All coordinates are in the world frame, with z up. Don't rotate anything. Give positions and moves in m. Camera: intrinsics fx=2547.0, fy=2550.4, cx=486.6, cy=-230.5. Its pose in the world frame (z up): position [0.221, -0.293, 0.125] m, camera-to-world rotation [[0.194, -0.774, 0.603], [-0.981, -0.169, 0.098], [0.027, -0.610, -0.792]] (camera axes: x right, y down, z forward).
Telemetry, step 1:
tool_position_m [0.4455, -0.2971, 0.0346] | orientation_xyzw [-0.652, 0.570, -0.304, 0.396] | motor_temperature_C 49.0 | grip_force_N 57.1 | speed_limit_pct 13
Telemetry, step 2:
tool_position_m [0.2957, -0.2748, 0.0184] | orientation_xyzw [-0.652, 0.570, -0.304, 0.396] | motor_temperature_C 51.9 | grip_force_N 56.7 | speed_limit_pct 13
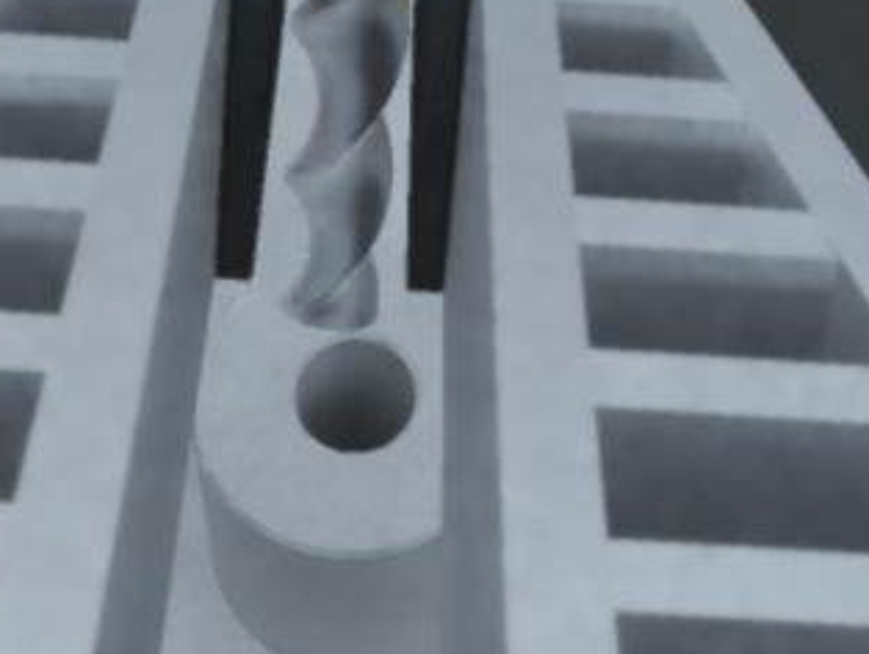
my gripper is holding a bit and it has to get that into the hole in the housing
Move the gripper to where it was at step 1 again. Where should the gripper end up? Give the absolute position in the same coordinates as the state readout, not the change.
[0.4455, -0.2971, 0.0346]
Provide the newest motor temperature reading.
51.9 C
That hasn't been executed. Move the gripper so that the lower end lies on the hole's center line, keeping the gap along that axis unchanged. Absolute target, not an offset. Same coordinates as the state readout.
[0.2941, -0.2769, 0.0184]
